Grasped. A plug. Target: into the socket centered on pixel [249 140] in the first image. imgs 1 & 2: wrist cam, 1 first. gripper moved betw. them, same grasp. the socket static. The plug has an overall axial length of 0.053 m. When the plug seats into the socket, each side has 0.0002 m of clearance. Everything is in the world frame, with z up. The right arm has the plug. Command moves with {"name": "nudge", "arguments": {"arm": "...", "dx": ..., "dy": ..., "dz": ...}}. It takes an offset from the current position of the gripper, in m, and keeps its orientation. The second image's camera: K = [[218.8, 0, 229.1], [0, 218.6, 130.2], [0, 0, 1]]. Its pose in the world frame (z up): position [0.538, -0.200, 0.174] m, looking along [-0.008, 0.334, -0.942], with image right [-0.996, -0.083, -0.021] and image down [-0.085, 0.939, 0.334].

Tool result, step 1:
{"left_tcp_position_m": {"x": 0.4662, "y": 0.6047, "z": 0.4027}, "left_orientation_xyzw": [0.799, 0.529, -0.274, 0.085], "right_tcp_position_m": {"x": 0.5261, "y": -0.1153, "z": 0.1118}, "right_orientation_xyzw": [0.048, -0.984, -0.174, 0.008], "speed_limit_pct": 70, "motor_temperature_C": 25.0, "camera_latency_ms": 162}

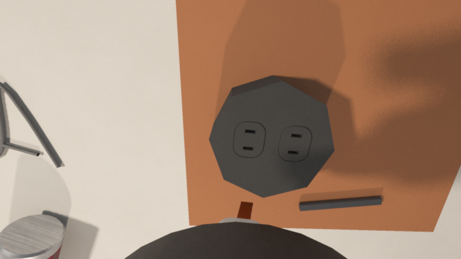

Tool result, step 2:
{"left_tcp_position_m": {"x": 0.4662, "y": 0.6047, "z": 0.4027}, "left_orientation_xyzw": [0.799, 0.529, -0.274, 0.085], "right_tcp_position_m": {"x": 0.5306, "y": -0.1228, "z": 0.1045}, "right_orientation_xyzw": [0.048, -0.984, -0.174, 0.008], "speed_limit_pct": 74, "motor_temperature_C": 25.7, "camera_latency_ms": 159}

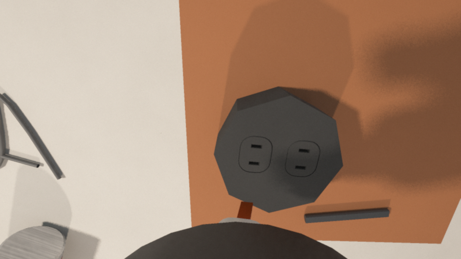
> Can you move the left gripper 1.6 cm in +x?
{"name": "nudge", "arguments": {"arm": "left", "dx": 0.0160, "dy": 0.0000, "dz": 0.0000}}
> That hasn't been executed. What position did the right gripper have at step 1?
{"x": 0.5261, "y": -0.1153, "z": 0.1118}
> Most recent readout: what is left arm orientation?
[0.799, 0.529, -0.274, 0.085]
